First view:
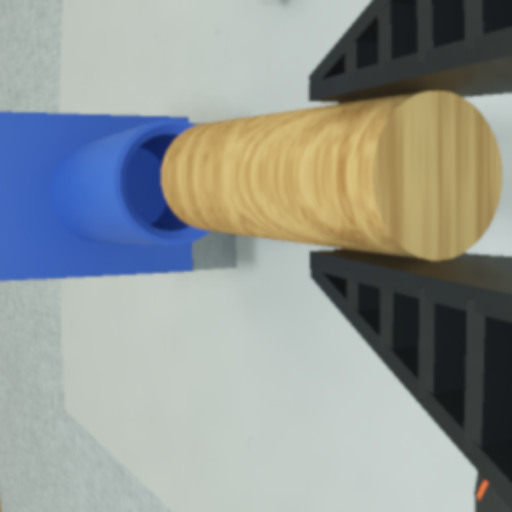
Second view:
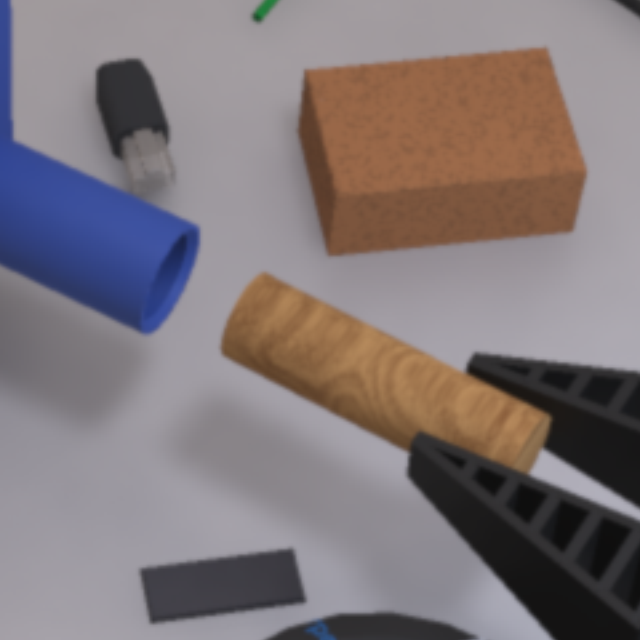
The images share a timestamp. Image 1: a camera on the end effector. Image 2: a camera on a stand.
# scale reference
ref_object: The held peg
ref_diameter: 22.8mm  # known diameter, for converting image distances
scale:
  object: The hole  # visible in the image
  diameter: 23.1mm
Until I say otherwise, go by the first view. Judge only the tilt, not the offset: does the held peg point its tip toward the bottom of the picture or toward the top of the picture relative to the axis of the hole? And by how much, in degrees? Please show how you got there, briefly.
Tip at (211, 176)
50 mm back along its center line: (337, 176)
If it were straight, that would be at (344, 158)
The difference has a component of 16.7 px toward the bottom of the picture
At about 6.24 px/mm, that's 16.7 / 6.24 = 2.7 mm
Its rear end leans asin(2.7 / 50) = 3° that way, so its tip points toward the top of the picture
Final answer: up, 3°

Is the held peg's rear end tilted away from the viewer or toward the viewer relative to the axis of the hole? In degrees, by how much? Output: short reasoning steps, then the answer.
Tip at (211, 176)
50 mm back along its center line: (337, 176)
If it were straight, that would be at (344, 158)
The difference has a component of 9.4 px toward the viewer
At about 5.12 px/mm, that's 9.4 / 5.12 = 1.8 mm
Its rear end leans asin(1.8 / 50) = 2° that way, so its tip points away from the viewer
Final answer: toward, 2°

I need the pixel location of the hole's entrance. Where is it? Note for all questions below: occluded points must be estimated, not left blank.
(174, 181)

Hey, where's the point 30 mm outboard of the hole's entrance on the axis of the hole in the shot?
(231, 173)

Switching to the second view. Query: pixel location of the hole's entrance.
(170, 279)

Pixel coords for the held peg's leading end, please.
(245, 314)

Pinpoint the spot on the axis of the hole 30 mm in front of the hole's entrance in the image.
(279, 331)

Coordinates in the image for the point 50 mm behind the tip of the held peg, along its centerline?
(427, 407)

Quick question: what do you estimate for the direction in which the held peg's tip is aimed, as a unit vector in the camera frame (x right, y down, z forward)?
[-0.83, -0.41, 0.38]

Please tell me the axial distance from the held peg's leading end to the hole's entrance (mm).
20.7 mm

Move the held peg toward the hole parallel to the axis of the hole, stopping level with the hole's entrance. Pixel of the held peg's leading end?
(170, 279)

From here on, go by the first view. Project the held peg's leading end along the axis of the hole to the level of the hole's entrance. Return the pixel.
(173, 181)

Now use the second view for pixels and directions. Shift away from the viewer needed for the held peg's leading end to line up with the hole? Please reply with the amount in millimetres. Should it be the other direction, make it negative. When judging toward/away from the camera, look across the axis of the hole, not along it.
+0.1

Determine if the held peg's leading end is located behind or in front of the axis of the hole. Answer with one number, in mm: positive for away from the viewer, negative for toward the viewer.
-0.1

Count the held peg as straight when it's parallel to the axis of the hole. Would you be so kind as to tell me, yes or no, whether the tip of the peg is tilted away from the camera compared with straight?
Yes

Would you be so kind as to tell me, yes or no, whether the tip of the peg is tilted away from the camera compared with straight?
Yes
